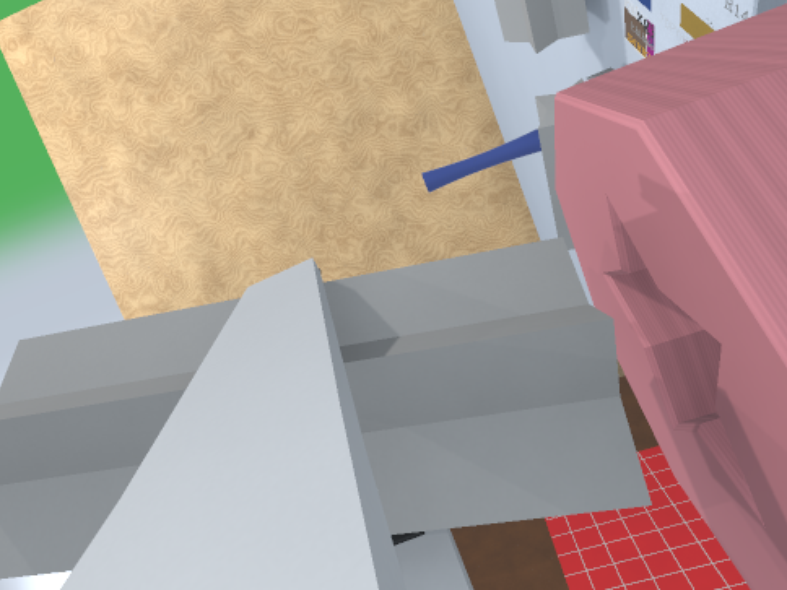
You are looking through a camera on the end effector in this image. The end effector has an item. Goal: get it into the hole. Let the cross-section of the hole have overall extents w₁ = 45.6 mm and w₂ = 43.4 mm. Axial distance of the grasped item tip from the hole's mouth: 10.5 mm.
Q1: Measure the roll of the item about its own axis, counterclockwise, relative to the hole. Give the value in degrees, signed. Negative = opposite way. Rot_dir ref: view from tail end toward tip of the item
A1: 17
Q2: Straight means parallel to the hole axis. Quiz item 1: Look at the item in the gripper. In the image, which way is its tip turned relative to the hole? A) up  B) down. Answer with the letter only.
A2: B
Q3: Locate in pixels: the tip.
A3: (597, 367)
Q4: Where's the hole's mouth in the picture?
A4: (664, 347)
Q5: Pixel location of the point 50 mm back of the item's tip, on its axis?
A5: (302, 412)
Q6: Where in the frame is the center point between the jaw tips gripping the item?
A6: (334, 362)
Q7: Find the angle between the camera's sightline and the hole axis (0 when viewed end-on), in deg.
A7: 77 deg
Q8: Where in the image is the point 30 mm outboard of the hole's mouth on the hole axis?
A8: (481, 403)
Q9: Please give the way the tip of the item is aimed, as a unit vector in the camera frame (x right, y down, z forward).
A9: [0.96, -0.21, -0.17]
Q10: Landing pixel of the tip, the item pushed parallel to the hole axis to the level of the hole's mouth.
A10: (663, 347)
